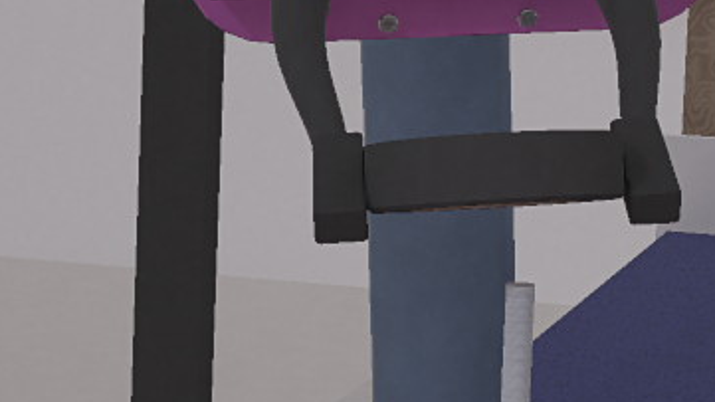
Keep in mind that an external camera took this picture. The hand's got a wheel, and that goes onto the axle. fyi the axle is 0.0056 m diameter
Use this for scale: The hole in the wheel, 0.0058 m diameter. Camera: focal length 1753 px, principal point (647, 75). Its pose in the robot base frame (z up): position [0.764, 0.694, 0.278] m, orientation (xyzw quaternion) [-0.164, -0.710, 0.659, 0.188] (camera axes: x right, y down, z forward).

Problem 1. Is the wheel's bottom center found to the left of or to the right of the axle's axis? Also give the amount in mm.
left, 5 mm
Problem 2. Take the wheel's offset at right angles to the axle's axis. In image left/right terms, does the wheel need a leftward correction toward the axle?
No
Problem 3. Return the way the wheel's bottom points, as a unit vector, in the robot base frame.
[-0.02, 0.18, -0.98]
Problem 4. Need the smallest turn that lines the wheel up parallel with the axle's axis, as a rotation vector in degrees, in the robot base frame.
[-11, -1, 0]
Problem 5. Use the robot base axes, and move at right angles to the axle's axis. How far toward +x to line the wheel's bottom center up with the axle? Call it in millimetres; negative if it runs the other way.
-5
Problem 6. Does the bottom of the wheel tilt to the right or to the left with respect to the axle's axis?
right
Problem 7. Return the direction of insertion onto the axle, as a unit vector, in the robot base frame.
[0.00, 0.00, -1.00]
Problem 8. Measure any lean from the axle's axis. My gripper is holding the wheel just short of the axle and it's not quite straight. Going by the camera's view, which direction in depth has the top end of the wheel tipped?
Away from the camera
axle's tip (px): (520, 284)
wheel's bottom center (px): (496, 205)
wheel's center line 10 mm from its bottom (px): (494, 154)
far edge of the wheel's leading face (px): (499, 207)
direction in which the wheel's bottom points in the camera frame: [0.06, 0.99, -0.09]
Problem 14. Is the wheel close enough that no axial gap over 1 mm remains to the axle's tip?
no
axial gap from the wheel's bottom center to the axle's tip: 15 mm
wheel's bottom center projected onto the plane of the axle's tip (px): (493, 284)
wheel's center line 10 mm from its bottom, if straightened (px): (499, 154)
